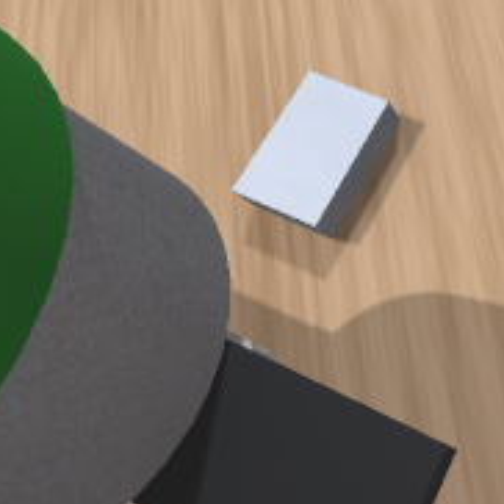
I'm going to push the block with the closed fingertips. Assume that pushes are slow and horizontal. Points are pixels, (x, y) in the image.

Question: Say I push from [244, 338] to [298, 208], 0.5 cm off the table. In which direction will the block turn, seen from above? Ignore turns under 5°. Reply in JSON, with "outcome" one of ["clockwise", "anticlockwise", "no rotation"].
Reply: {"outcome": "no rotation"}
